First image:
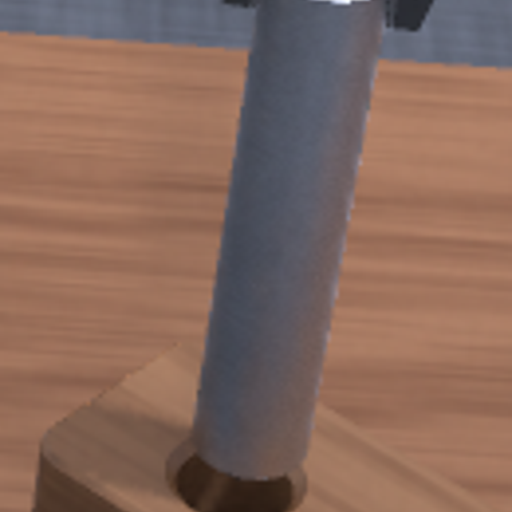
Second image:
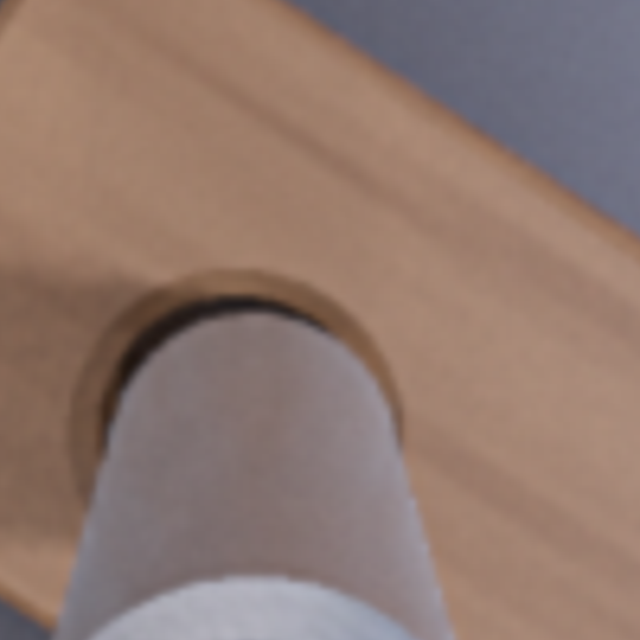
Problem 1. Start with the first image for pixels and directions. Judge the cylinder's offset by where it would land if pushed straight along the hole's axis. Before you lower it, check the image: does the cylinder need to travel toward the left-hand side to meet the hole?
Yes
